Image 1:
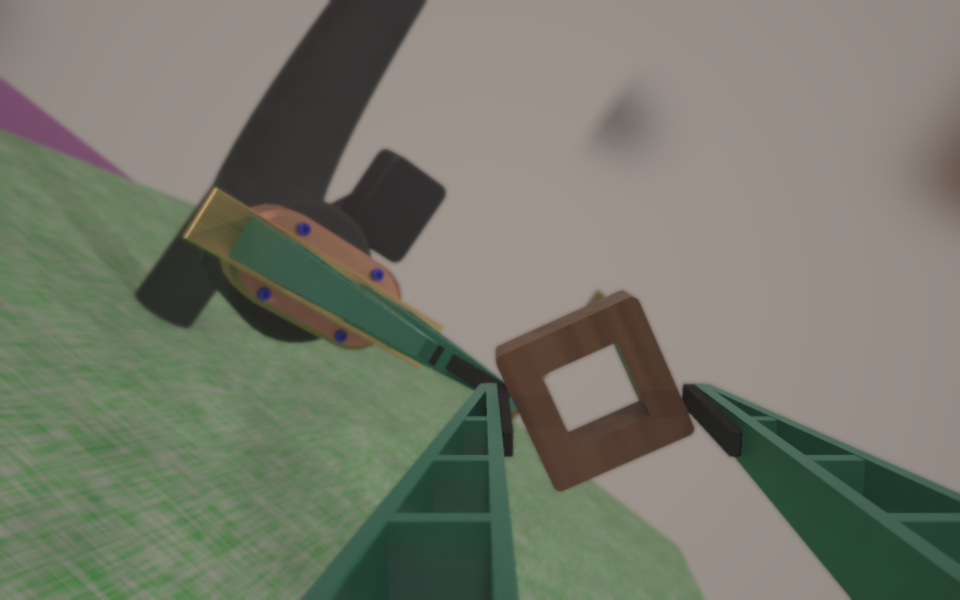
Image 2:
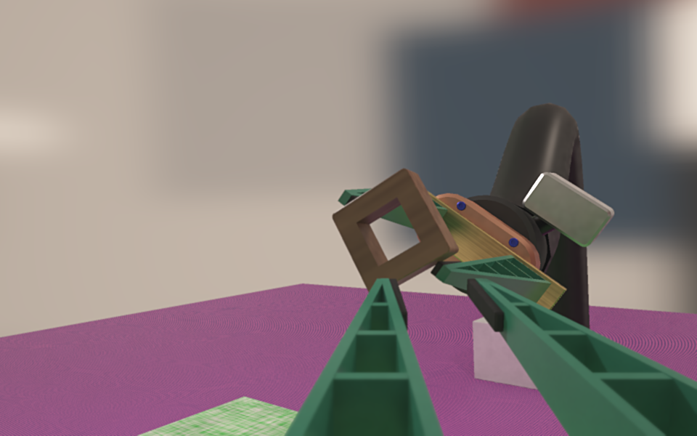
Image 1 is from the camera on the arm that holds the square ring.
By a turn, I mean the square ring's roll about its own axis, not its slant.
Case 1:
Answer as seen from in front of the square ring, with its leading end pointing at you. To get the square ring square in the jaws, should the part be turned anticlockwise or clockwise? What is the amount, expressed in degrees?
Anticlockwise, 25°
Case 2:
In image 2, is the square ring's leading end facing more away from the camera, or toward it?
Toward
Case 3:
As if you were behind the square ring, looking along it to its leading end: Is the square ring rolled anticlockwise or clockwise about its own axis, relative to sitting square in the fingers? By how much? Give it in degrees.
Anticlockwise, 25°
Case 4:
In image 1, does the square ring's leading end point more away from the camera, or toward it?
Away
